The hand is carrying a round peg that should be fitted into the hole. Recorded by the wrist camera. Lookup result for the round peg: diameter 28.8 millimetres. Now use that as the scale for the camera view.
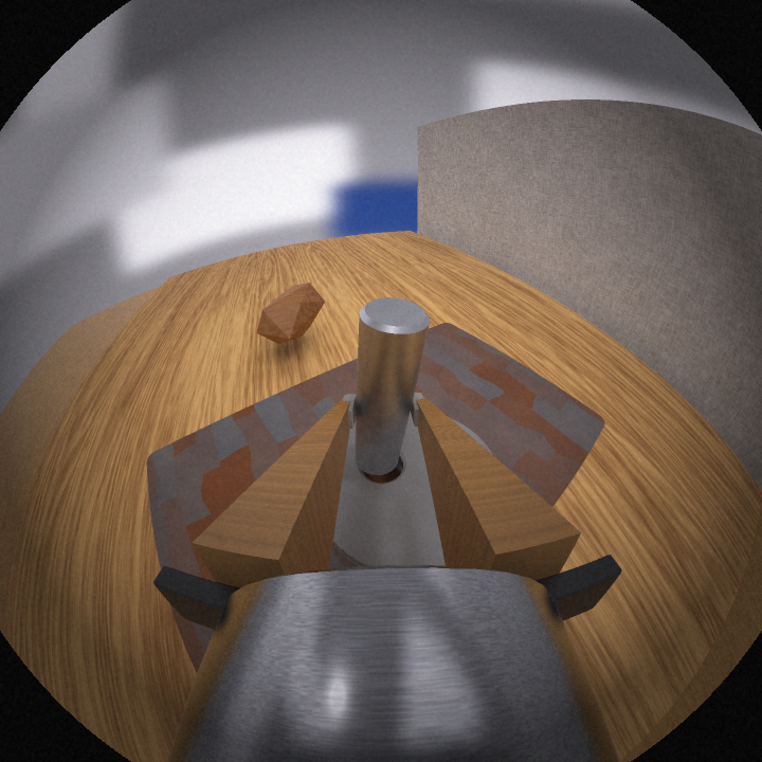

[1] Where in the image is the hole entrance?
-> x=382, y=463

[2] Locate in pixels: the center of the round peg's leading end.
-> x=376, y=457

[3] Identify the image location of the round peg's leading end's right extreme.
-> x=395, y=457

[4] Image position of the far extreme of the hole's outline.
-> x=381, y=446

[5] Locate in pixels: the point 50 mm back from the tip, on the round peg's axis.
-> x=383, y=407

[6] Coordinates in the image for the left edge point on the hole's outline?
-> x=360, y=464

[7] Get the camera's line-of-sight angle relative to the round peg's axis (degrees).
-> 33 degrees

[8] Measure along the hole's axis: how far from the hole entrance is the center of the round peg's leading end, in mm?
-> 10.0 mm

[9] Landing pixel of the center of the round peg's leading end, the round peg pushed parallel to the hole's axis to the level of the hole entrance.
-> x=377, y=466

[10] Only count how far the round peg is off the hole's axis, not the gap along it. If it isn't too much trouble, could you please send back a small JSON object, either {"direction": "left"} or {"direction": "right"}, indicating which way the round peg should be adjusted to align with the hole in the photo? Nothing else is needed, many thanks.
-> {"direction": "right"}

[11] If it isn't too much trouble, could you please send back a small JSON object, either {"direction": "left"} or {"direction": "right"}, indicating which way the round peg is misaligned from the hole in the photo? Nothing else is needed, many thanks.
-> {"direction": "left"}

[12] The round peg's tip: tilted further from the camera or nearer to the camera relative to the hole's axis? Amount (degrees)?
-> Further, 2 degrees

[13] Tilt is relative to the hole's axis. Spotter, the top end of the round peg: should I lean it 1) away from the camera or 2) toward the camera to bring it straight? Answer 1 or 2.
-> 1

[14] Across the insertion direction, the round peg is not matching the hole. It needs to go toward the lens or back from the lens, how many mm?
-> Back from the lens, 2.2 mm.

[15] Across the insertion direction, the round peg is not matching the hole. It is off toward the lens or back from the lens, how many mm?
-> Toward the lens, 2.2 mm.

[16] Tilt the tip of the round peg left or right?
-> Right

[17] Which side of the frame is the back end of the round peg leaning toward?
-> Right
